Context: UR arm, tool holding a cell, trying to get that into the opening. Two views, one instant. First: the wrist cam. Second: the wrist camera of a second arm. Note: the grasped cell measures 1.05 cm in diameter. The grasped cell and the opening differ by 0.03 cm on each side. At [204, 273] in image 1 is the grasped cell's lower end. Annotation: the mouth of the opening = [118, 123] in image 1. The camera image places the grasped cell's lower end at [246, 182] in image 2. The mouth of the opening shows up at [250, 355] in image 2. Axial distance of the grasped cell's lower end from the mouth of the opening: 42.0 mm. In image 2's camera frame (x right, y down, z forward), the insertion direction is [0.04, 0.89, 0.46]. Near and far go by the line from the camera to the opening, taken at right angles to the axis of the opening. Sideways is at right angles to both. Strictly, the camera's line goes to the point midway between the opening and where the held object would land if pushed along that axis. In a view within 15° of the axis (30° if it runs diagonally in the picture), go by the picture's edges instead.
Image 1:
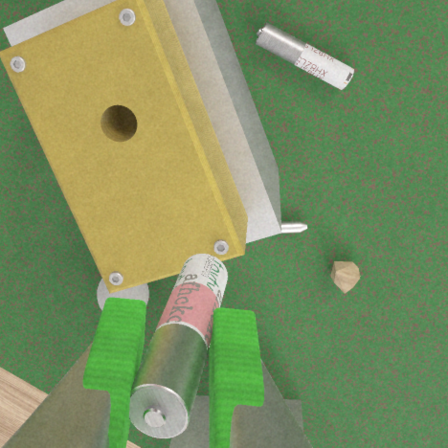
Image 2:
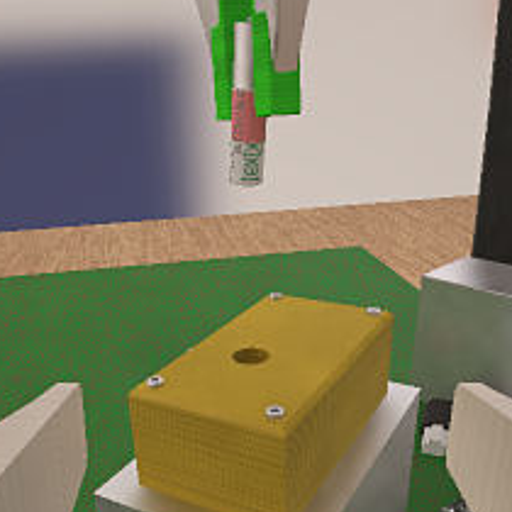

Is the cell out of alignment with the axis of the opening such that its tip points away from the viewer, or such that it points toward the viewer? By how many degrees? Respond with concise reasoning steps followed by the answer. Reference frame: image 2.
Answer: If it were straight, the cell would be seen about 80° from end-on
It's seen about 78° from end-on
Its back end leans 80 - 78 = 2° toward the viewer, so its tip points away from the viewer
Answer: Away, 2°

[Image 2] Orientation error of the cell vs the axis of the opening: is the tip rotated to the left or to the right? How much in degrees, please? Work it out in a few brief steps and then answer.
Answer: Tip at [246, 182]
30 mm back along its center line: [250, 77]
If it were straight, that would be at [243, 77]
The difference has a component of 7.2 px to the right
At about 3.42 px/mm, that's 7.2 / 3.42 = 2.1 mm
Its back end leans asin(2.1 / 30) = 4° that way, so its tip points to the left
Answer: Left, 4°

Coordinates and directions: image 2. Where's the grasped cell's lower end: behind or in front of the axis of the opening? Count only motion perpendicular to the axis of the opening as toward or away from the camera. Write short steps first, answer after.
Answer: Image 2: tip at [246, 182], opening at [250, 355]
Image 1: tip at [204, 273], opening at [118, 123]
Let g be the gap along the axis, d the offset away from image 2's camera, and s the offset to the right in image 2
s ≈ -0.2 mm
In image 2 it looks 54.6 mm out along the axis: 0.9 g + 0.43 d = 54.6
In image 1 it looks 38.4 mm across the axis (down is positive): 0.99 d + 0.16 s = 38.4
Solving: g = 42.1 mm, d = 38.8 mm
Answer: Behind
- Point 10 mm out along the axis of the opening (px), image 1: [109, 131]
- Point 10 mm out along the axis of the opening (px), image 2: [250, 324]
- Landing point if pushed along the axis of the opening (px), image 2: [249, 307]
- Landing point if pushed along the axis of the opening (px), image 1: [219, 206]
